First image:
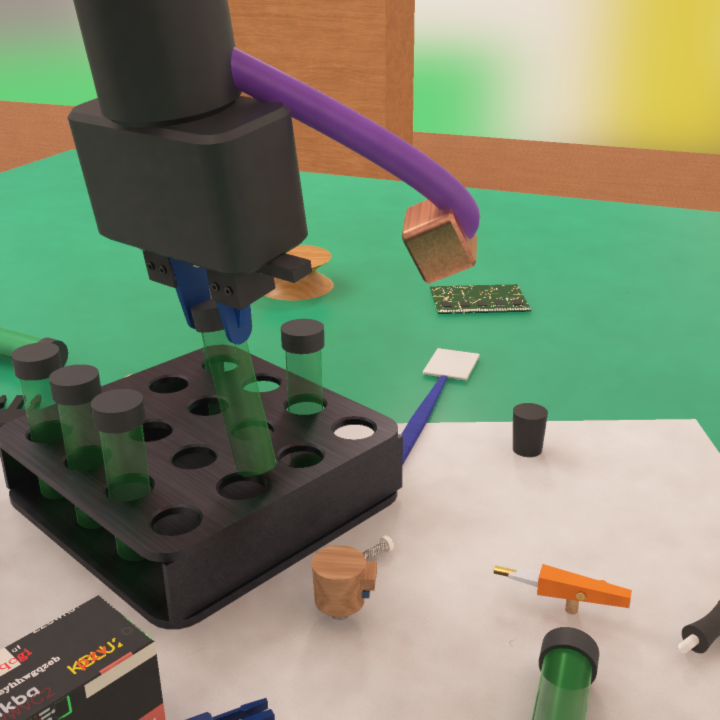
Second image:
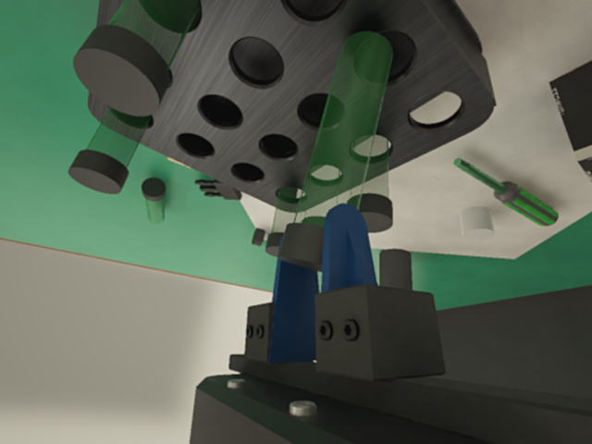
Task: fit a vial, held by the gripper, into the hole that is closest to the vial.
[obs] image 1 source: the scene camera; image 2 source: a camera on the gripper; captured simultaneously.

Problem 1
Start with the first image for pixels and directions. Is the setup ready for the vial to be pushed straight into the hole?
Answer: Not yet. Swing the vial's tail end 9° right and 10° towards the camera, pivoting on its leading end. Shift the vial 7.7 mm left and 6.2 mm towards the camera. Then push it straight in.
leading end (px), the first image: x=257, y=468
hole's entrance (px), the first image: x=241, y=485
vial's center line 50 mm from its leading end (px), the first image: x=232, y=369
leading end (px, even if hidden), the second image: x=367, y=52
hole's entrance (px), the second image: x=384, y=61
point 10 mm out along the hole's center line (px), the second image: x=384, y=78
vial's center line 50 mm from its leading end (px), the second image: x=336, y=173
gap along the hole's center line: 4.3 mm
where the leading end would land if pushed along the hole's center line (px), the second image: x=367, y=44
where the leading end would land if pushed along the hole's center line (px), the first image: x=257, y=476
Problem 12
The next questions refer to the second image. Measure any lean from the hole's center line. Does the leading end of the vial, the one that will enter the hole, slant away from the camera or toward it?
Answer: toward
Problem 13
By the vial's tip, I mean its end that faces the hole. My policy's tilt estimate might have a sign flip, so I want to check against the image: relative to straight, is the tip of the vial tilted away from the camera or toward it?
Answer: The tip is tilted toward the camera.
